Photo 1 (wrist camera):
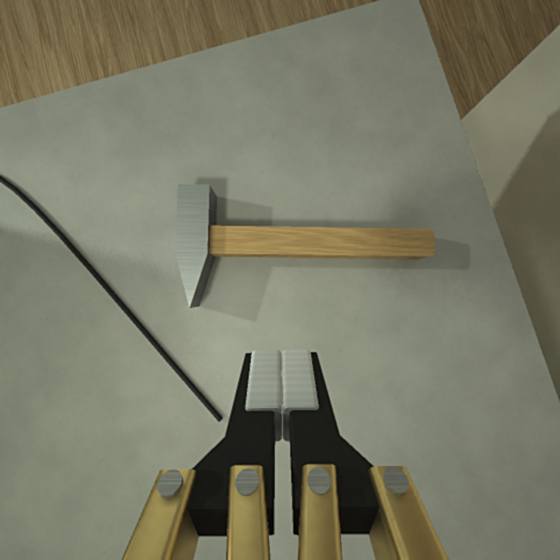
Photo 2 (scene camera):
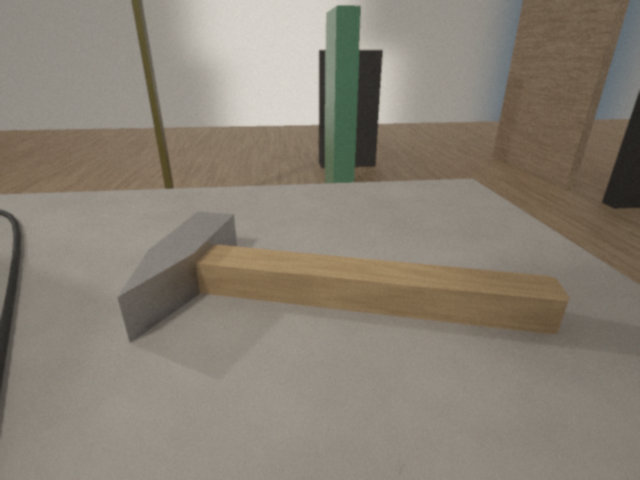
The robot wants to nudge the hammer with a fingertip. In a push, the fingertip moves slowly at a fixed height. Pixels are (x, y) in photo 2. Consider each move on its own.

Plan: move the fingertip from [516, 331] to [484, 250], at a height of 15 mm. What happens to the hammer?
It slides, and turns counterclockwise by about 20° (seen from above).

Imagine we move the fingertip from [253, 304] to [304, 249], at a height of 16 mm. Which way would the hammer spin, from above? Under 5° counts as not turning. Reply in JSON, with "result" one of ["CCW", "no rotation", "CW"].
{"result": "CCW"}

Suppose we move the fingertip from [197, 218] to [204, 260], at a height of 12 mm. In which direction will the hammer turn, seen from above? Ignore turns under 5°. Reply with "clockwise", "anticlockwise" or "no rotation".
no rotation

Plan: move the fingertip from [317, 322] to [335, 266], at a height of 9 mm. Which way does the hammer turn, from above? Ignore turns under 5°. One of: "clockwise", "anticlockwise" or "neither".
anticlockwise

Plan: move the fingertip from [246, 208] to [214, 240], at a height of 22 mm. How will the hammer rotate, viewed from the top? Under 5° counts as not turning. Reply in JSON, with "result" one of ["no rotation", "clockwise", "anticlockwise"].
{"result": "no rotation"}

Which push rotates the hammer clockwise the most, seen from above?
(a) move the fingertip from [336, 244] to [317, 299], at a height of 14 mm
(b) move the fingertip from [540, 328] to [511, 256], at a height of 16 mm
(a)
